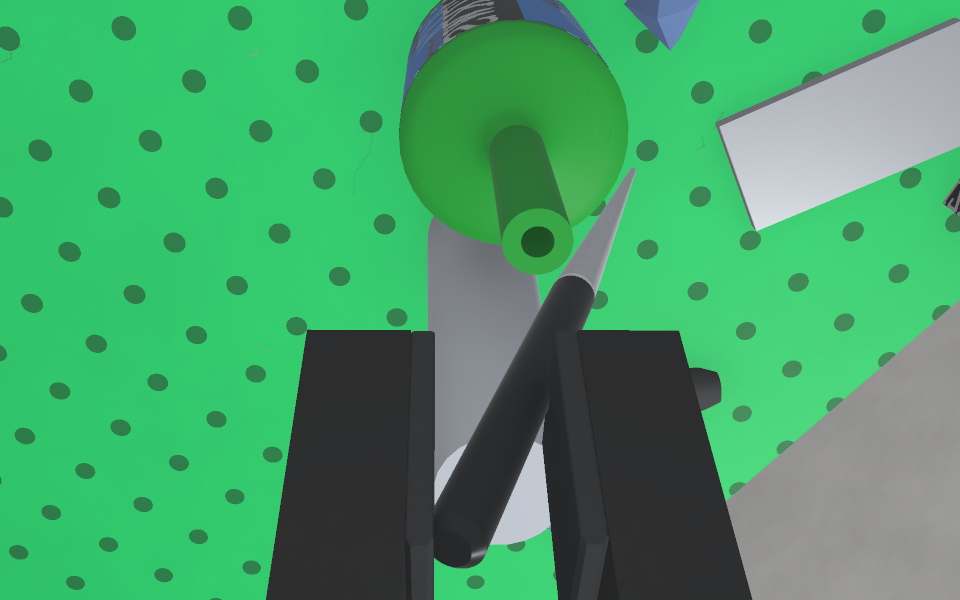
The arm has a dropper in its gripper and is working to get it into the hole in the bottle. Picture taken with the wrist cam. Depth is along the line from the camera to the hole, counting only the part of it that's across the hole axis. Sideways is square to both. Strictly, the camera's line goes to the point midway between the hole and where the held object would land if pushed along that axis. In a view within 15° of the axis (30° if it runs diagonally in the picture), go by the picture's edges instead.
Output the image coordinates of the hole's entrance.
[537, 242]
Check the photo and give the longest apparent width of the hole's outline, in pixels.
34 px
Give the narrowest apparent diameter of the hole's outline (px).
31 px
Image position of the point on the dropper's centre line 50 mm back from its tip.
[575, 288]
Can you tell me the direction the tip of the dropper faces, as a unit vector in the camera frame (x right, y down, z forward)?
[0.28, -0.42, 0.86]
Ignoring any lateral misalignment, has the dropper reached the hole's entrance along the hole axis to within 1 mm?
Yes
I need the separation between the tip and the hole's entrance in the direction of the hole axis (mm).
0.3 mm
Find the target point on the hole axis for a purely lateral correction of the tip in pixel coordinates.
[537, 242]
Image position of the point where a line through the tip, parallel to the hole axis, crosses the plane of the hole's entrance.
[632, 170]
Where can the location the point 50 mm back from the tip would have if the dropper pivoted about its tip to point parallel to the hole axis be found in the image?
[701, 297]
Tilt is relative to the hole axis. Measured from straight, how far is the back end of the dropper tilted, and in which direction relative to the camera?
7°, toward the camera
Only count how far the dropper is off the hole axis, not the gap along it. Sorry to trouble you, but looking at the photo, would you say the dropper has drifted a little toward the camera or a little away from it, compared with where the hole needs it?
toward
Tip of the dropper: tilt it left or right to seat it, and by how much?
Left by 17°
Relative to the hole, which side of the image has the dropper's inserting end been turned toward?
Right
